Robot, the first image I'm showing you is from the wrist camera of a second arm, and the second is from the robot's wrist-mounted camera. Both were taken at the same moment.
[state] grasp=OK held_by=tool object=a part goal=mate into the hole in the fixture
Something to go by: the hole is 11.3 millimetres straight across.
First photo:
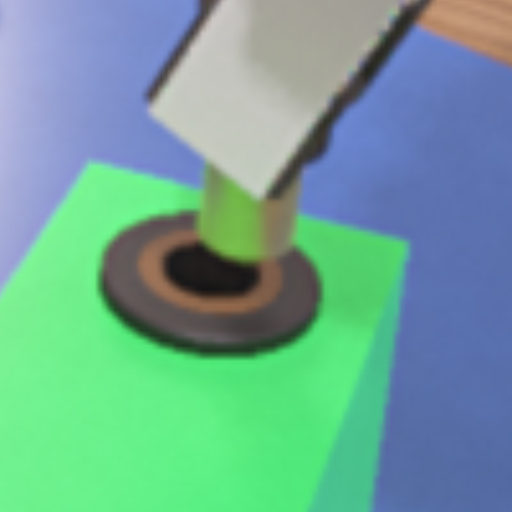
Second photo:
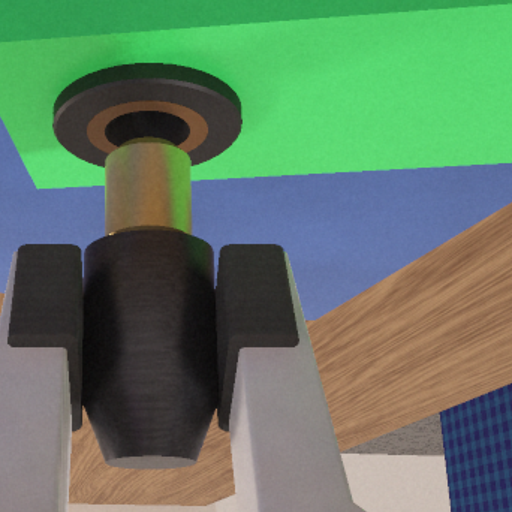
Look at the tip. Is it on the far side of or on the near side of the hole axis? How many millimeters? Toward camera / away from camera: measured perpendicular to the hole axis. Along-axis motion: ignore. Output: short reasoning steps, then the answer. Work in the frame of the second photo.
The second photo: tip at (147, 151), hole at (147, 132)
The first photo: tip at (244, 243), hole at (210, 270)
Let g be the gap along the axis, d the offset away from the second photo's camera, and s the offset to the right in the second photo
s ≈ 0.0 mm
In the second photo it looks 2.4 mm out along the axis: 0.88 g + 0.48 d = 2.4
In the first photo it looks 3.4 mm across the axis (right is positive): -0.95 d - 0.31 s = 3.4
Solving: g = 4.7 mm, d = -3.6 mm
So: 3.6 mm to the near side

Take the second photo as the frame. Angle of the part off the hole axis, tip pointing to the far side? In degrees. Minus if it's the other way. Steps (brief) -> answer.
If it were straight, the part would be seen about 63° from end-on
It's seen about 62° from end-on
Its back end leans 63 - 62 = 1° to the near side, so its tip points to the far side
So: +1

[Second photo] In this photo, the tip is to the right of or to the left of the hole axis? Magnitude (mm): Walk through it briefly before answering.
Tip at (147, 151), hole at (147, 132)
Gap along the axis ≈ 4.7 mm
Pushed straight in, it lands at (147, 118)
Its miss has a component of 0.3 px right
Scale that way ≈ 7.7 px/mm
Offset = 0.3 / 7.7 = 0.0 mm
So: 0.0 mm
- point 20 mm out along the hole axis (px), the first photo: (228, 111)
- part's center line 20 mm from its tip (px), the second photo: (149, 301)
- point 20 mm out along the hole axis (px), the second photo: (148, 274)
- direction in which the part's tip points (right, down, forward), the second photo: [0.00, -0.94, 0.33]
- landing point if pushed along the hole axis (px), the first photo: (240, 280)

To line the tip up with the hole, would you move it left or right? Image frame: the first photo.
left
